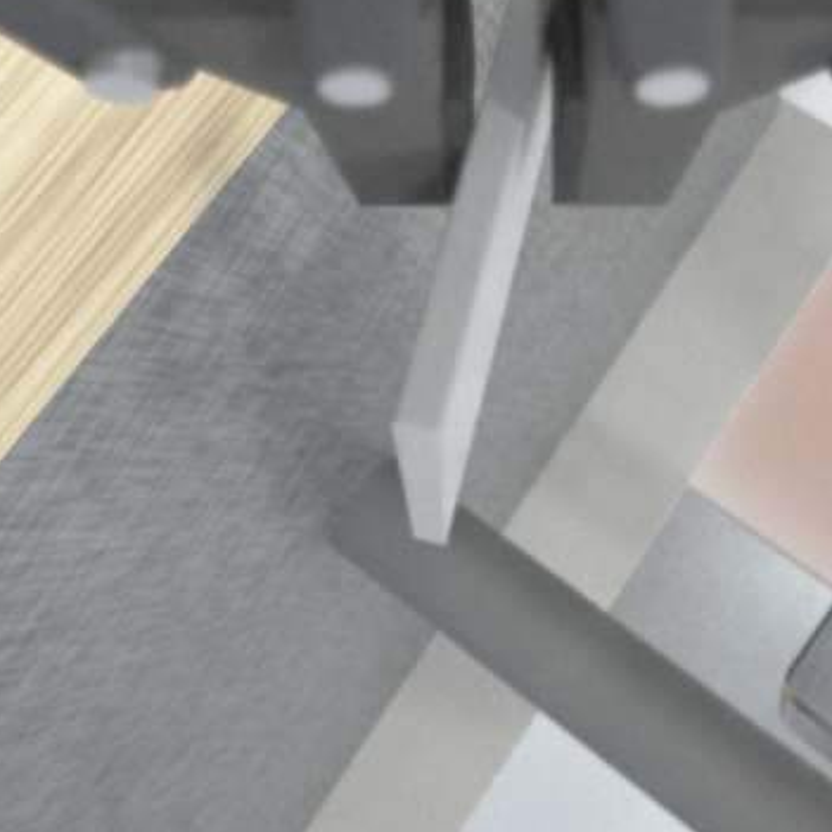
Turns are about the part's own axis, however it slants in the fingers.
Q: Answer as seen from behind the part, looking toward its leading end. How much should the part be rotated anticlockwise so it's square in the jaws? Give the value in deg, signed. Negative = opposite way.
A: 13
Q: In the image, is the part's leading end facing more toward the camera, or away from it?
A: away
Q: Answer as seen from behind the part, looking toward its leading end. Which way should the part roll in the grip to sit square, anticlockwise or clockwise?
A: anticlockwise
